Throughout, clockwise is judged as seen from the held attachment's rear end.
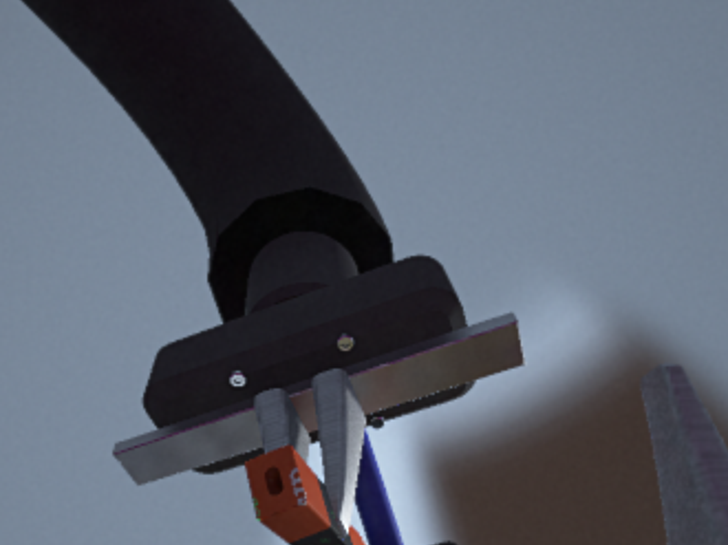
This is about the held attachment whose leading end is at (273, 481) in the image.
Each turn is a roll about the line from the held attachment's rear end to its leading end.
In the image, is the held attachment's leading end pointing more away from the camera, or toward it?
Toward

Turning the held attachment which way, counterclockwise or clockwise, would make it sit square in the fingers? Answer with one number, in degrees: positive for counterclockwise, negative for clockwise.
6
